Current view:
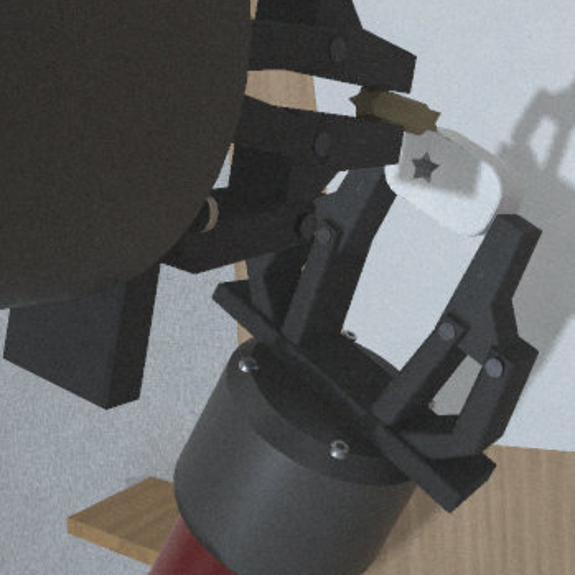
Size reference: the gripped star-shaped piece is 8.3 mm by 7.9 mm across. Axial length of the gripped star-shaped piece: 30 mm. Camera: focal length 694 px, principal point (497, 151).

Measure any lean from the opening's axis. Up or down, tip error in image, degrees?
Down 2°
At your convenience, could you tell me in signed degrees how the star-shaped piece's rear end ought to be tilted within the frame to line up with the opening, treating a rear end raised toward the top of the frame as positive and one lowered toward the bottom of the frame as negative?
-2°
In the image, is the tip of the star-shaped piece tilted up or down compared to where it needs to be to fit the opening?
down
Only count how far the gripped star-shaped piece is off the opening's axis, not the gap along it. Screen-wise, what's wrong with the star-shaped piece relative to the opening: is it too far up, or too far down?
It's too far up on the screen.
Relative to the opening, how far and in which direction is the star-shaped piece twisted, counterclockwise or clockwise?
It's twisted 19° counterclockwise.
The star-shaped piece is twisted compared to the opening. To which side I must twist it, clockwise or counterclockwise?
Clockwise
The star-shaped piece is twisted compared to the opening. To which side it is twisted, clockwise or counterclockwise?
Counterclockwise
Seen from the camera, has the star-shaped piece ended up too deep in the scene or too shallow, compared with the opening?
Too shallow
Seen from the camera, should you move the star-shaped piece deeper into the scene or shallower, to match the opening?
Deeper
